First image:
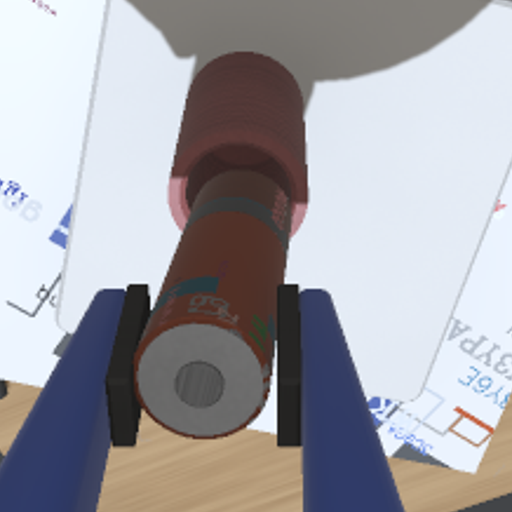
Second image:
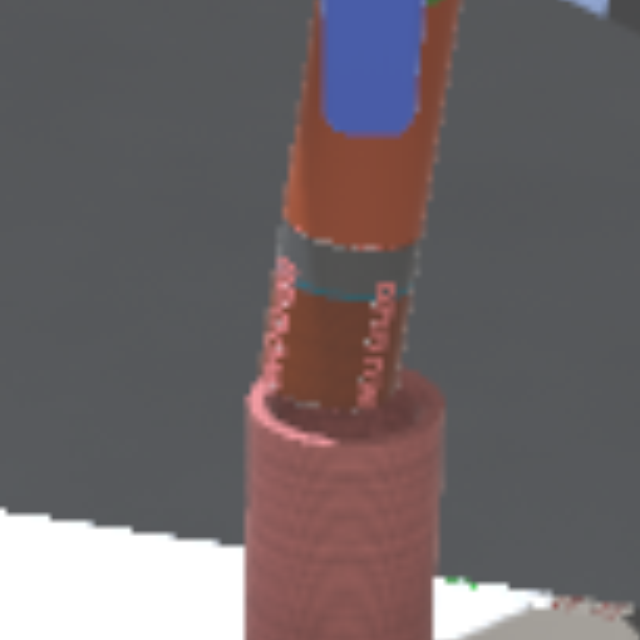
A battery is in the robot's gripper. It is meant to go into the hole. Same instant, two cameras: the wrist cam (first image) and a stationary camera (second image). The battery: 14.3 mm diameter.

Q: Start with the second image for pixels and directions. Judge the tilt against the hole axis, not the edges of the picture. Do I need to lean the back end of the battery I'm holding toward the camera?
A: Yes.
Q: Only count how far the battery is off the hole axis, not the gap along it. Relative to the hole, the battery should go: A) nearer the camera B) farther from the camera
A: B
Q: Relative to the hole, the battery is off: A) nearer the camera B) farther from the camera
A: A
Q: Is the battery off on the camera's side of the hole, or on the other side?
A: the camera's side
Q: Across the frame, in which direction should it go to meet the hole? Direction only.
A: right
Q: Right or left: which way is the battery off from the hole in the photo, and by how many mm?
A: Left, 2.0 mm
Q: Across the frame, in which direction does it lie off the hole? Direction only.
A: left
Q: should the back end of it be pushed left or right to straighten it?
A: left
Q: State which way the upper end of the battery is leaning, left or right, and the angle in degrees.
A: Right, 7 degrees
